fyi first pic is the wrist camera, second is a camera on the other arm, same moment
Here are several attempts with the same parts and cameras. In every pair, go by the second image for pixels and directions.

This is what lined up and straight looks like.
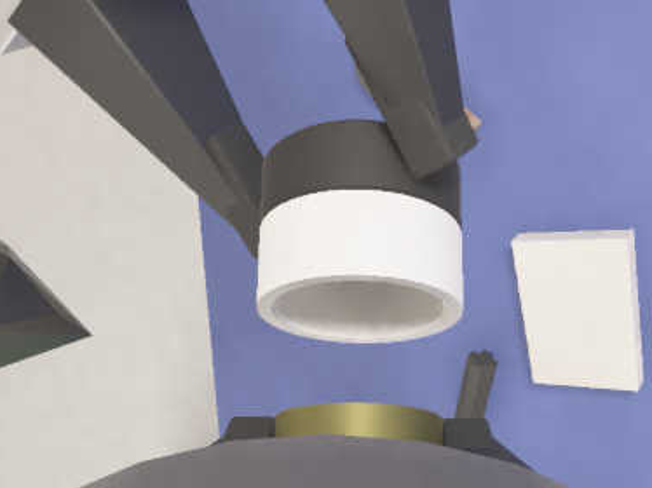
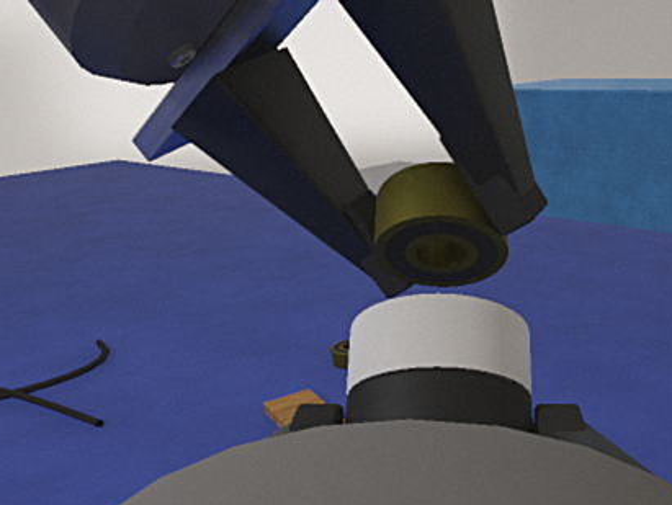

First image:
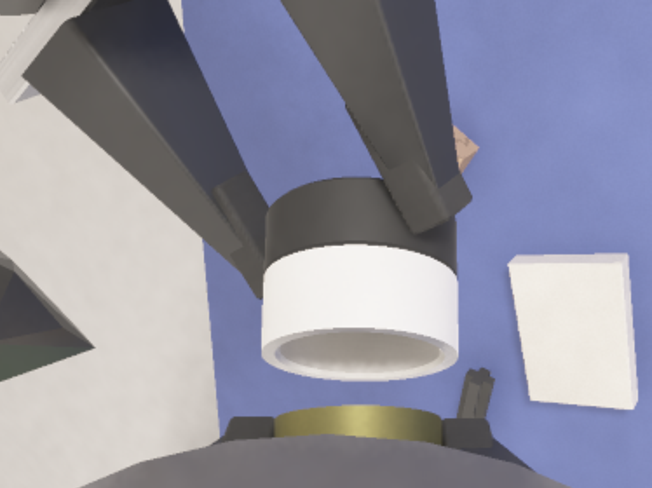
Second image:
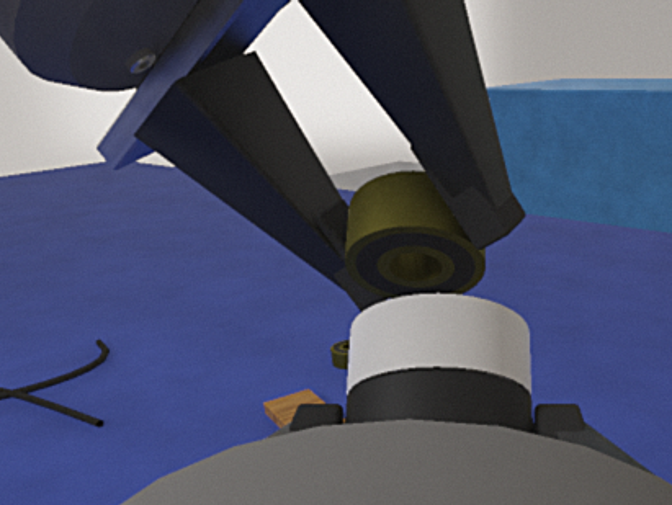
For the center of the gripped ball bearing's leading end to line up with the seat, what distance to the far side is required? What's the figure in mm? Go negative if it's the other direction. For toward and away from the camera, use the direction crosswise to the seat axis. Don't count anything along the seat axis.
4.1
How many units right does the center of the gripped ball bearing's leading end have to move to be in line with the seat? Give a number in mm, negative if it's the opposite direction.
4.7
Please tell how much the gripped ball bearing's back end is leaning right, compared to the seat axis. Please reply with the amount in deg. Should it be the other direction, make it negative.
0
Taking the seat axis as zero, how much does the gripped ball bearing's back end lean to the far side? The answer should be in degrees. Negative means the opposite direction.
1
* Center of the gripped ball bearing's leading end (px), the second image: (415, 267)
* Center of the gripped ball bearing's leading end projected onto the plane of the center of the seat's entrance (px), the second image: (414, 326)

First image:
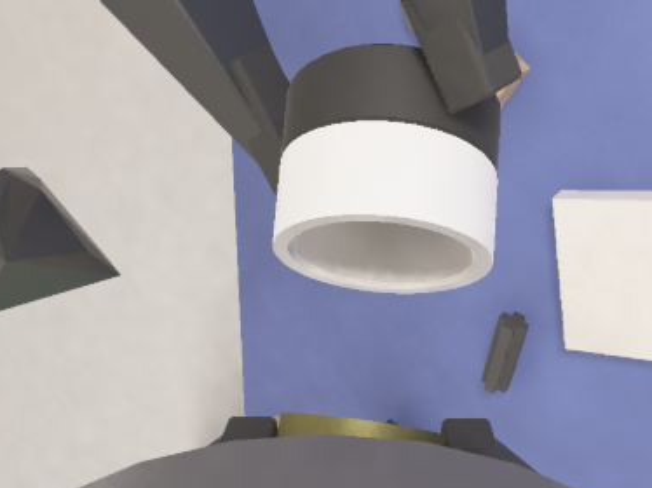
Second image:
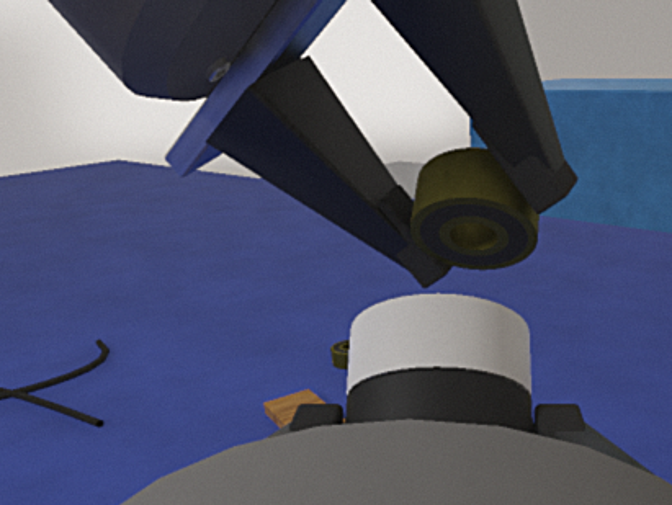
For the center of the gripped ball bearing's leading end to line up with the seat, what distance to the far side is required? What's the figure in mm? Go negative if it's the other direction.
-4.1
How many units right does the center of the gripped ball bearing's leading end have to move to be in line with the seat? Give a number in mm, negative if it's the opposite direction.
-6.3
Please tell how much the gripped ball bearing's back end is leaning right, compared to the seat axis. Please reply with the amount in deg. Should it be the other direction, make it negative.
6
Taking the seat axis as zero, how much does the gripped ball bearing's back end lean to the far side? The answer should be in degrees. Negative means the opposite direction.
0
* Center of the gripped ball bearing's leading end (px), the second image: (473, 236)
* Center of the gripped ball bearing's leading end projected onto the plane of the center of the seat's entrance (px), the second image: (474, 345)

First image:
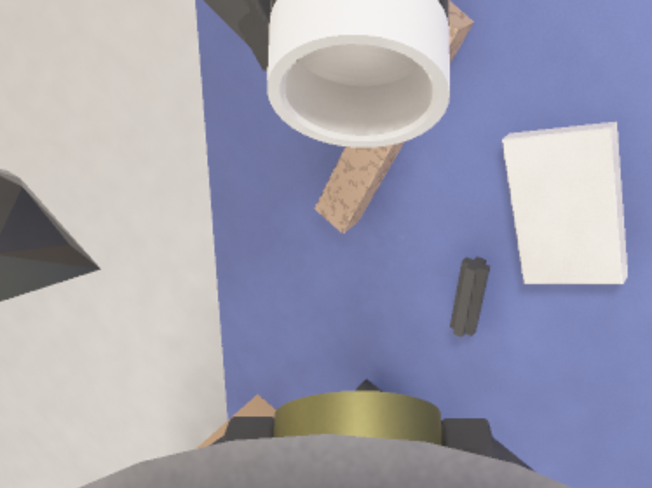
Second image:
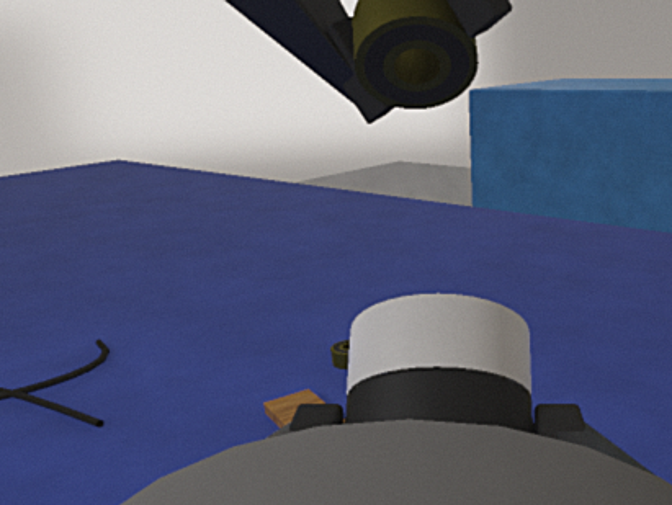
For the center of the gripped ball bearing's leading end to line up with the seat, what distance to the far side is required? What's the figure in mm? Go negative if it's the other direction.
3.8
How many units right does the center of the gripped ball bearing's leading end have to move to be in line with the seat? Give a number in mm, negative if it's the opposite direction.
5.5
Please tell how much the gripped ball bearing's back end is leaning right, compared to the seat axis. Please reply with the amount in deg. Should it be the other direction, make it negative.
-5
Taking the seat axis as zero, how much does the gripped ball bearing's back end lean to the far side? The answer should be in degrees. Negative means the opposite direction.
-2
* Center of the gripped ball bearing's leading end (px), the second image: (417, 67)
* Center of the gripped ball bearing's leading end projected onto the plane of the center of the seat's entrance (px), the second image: (409, 326)
